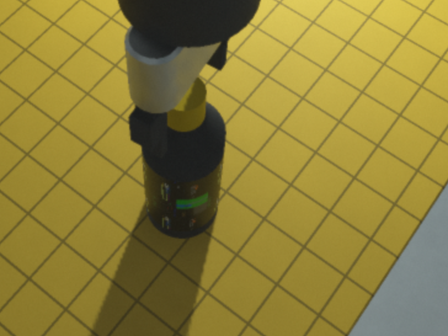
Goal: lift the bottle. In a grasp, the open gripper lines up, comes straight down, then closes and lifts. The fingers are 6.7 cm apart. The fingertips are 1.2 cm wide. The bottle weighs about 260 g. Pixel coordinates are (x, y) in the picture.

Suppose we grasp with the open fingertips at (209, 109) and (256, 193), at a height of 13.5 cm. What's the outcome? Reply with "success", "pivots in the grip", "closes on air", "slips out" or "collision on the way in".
collision on the way in
